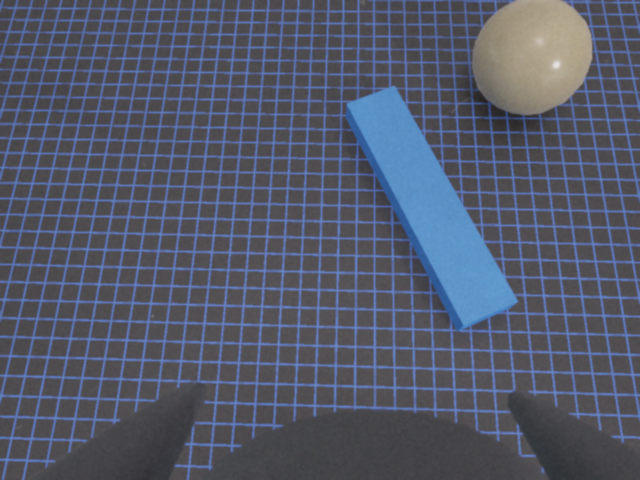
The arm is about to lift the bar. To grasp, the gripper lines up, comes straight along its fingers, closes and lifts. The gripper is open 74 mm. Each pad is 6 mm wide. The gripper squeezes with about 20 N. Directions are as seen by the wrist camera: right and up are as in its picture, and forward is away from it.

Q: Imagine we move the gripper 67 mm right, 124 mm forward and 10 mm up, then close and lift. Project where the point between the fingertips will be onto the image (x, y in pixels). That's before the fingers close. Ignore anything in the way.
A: (480, 300)

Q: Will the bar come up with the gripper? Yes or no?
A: Yes

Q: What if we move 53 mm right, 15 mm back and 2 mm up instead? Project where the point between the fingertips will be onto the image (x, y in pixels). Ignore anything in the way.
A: (602, 407)

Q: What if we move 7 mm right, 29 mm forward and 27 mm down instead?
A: (374, 460)

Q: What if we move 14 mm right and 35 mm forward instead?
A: (394, 365)

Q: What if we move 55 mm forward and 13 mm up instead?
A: (345, 313)

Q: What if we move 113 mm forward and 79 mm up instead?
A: (339, 149)

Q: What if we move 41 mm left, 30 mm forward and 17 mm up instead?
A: (213, 310)

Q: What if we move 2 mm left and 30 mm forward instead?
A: (341, 367)
